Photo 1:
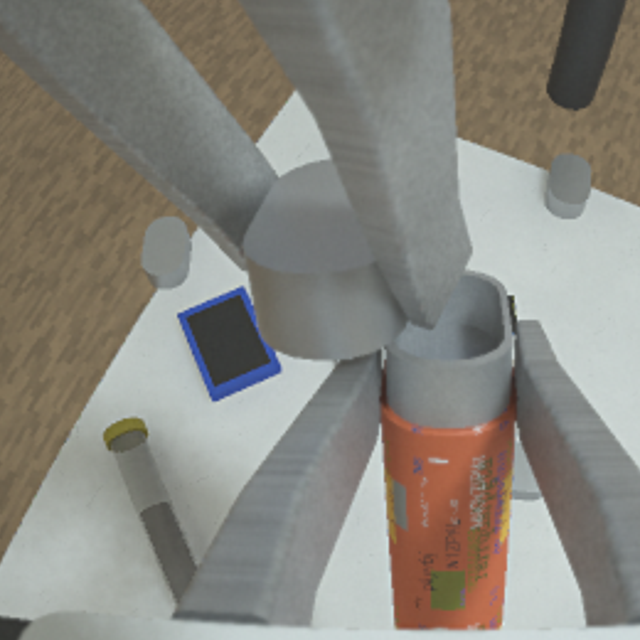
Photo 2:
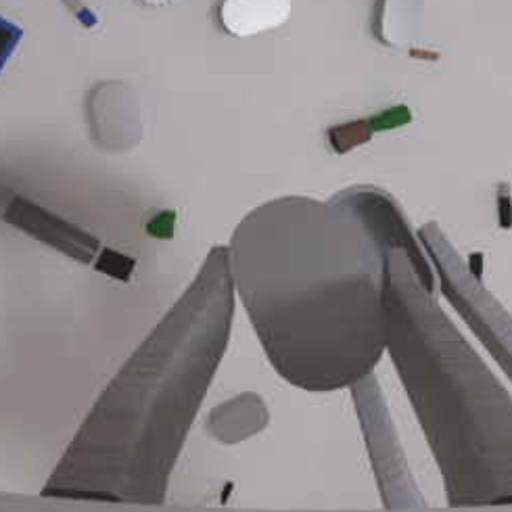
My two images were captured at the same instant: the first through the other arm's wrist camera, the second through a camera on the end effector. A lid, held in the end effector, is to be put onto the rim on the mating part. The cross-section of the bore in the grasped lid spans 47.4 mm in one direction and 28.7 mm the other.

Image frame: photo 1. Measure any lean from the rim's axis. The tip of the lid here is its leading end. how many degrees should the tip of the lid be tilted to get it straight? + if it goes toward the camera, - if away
+7°
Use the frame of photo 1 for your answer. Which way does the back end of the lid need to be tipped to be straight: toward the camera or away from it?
The back end needs to be tipped away from the camera.
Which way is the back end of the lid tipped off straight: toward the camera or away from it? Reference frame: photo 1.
The back end is tipped toward the camera.
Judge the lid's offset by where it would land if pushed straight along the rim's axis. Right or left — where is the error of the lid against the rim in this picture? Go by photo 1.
Left
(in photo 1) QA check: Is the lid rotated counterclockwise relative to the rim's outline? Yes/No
No
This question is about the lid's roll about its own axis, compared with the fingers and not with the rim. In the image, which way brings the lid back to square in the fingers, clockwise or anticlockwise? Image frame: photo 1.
clockwise
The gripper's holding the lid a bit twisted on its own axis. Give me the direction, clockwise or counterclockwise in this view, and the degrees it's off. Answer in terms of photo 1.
Counterclockwise, 25°
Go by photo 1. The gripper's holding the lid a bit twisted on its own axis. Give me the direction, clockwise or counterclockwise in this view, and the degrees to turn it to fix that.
Clockwise, 25°
